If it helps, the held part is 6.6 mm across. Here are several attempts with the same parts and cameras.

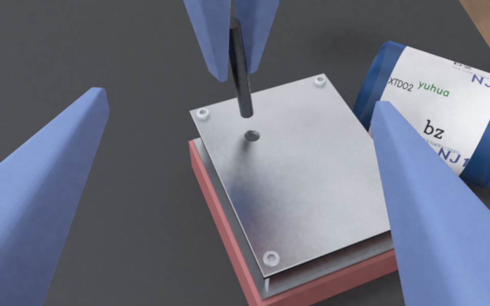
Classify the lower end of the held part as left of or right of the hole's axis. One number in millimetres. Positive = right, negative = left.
-2.8
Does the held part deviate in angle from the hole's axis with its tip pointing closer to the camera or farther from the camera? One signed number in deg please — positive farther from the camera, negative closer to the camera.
4
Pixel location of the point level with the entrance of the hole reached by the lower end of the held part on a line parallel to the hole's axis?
x=246, y=127

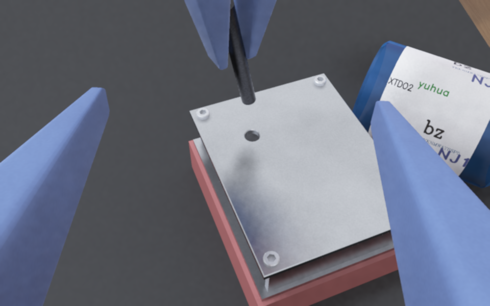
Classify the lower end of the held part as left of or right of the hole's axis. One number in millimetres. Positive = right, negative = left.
-2.0
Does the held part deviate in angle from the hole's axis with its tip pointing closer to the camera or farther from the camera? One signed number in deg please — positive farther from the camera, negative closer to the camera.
6
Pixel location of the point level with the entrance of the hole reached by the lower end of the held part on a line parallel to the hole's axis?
x=248, y=129

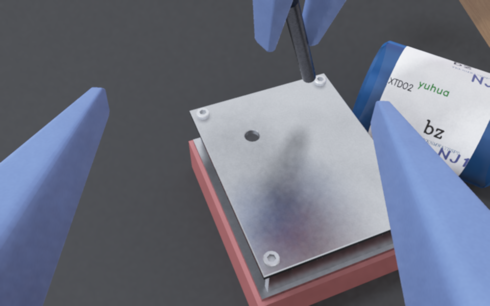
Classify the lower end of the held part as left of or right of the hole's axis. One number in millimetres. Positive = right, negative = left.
24.7
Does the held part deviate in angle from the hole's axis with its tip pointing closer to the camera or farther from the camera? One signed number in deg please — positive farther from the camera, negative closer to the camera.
17
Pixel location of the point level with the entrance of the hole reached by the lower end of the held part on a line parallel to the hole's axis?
x=304, y=107
